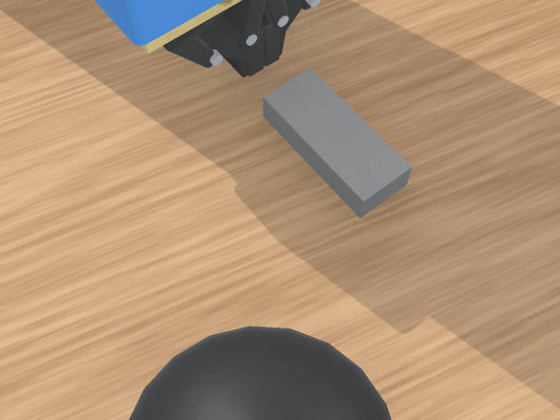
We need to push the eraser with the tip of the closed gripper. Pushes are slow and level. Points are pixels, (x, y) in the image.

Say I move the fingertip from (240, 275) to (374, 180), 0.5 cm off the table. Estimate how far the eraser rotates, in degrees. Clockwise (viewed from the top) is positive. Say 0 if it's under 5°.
-43
